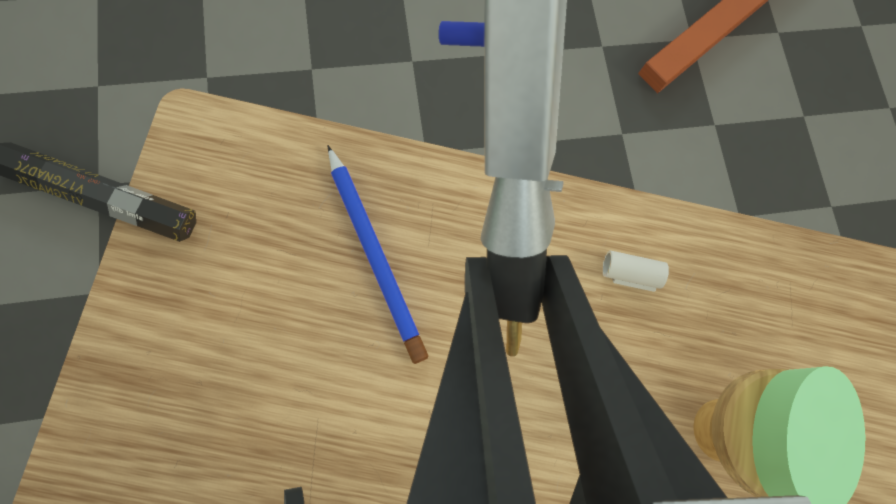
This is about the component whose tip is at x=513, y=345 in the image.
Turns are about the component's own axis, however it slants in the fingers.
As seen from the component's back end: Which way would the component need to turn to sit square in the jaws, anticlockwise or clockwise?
Anticlockwise
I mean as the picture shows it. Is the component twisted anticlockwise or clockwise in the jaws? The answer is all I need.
Clockwise
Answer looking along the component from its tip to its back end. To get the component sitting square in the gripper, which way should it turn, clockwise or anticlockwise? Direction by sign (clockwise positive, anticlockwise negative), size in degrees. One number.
19
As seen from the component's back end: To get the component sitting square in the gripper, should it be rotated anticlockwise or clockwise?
Anticlockwise
